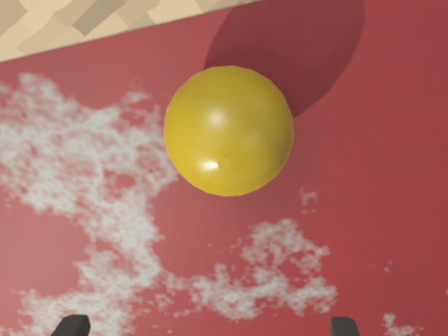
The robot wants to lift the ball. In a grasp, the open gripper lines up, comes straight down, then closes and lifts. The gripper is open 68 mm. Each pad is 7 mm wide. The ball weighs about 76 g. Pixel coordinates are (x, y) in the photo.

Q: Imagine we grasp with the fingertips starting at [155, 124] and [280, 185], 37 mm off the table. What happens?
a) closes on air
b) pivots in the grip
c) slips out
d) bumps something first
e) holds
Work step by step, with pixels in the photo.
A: Way in: clear.
The fingers overlap it by 24 mm from their tips.
Width at the pads: 56 mm
Once gripped, the pads press on it about 20° from head-on.
Weight: about 76 g
Center of mass: [229, 131], 11 mm horizontally from the middle of where it's gripped
The pads can hold that.
Answer: e
